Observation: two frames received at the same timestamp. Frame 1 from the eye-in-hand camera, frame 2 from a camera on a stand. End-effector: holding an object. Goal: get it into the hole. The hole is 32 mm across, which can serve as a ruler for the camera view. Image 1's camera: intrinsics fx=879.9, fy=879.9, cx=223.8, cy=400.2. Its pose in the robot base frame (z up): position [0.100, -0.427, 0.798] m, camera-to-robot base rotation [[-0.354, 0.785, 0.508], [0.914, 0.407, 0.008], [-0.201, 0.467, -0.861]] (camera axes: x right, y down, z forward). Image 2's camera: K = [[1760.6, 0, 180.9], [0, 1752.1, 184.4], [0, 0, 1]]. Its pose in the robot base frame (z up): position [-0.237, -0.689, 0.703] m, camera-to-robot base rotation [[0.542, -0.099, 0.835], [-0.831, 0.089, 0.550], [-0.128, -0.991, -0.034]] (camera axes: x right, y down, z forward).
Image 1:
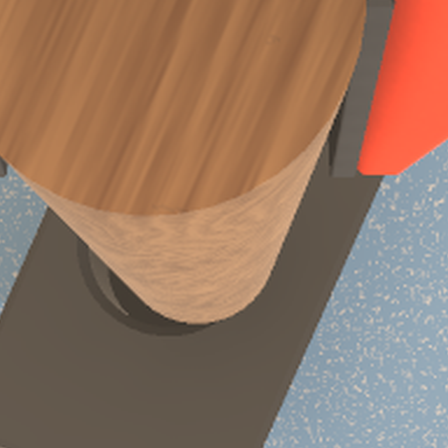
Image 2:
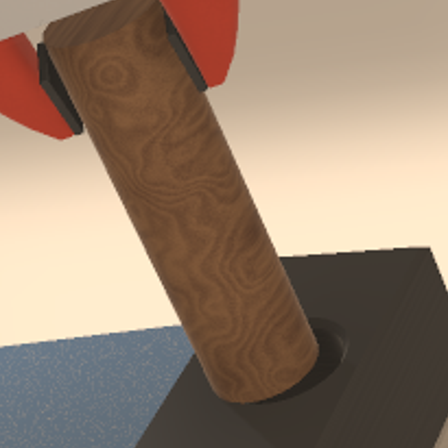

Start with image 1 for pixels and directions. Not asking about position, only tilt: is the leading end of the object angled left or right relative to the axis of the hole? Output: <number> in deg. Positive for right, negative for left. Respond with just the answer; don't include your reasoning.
0
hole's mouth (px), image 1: (168, 244)
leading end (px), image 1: (197, 245)
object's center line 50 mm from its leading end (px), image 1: (186, 189)
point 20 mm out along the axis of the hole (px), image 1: (160, 226)
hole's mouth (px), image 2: (285, 359)
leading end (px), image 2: (264, 365)
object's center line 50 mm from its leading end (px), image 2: (195, 216)
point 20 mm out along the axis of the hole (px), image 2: (258, 301)
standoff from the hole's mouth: 0.2 mm
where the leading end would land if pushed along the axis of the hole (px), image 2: (265, 365)
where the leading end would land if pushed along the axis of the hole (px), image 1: (197, 245)
